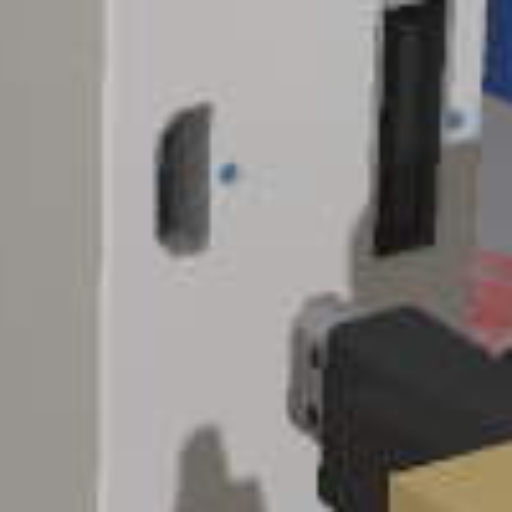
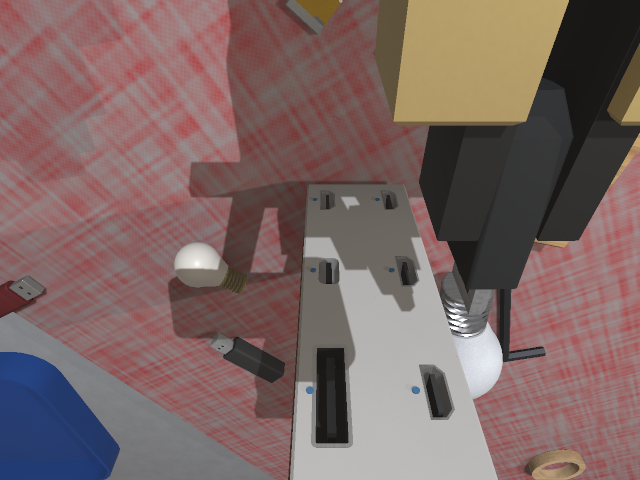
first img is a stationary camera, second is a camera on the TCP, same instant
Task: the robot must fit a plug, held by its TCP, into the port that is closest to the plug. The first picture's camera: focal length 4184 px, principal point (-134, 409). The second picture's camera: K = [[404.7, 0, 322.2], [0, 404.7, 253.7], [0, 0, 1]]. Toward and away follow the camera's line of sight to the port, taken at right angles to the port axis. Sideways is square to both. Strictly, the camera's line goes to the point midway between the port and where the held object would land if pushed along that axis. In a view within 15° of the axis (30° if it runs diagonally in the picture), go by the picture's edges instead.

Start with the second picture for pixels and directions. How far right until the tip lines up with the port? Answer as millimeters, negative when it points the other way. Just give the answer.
-0.3
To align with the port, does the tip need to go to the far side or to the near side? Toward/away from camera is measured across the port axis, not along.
Near side
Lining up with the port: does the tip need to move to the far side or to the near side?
Near side
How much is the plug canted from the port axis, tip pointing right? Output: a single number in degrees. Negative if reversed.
1
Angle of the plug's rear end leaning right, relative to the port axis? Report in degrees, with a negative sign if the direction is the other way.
-1
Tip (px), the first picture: (307, 363)
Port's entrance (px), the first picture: (182, 182)
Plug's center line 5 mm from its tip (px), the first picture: (338, 384)
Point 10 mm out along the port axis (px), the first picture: (237, 218)
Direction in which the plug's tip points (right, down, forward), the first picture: [-0.50, -0.39, 0.77]
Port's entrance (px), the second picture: (437, 390)
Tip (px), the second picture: (469, 292)
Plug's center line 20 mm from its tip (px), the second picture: (490, 218)
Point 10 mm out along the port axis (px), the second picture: (444, 367)
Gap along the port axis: 28.1 mm
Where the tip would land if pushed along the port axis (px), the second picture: (445, 367)
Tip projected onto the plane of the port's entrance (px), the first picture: (147, 257)
